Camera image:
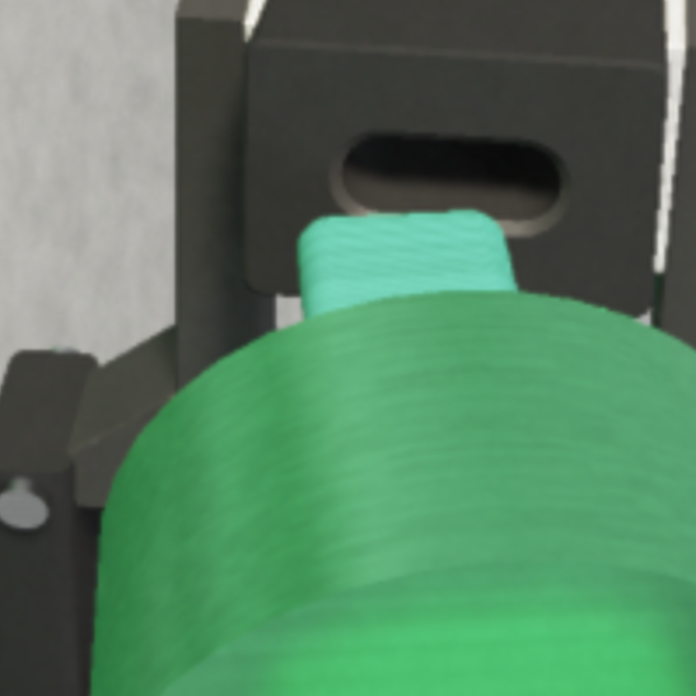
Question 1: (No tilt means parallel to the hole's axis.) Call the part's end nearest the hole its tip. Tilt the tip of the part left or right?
Right
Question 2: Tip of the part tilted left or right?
Left
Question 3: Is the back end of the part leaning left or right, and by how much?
Right, 10°
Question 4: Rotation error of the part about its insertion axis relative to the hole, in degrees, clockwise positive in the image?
-2
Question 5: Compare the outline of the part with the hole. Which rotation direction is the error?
Counterclockwise
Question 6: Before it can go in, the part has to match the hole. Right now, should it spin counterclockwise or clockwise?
clockwise
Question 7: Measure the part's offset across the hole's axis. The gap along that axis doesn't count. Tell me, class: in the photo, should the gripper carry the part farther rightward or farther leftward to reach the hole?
It should carry it farther rightward.
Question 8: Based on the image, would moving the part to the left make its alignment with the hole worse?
Yes
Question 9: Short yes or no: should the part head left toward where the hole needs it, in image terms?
No
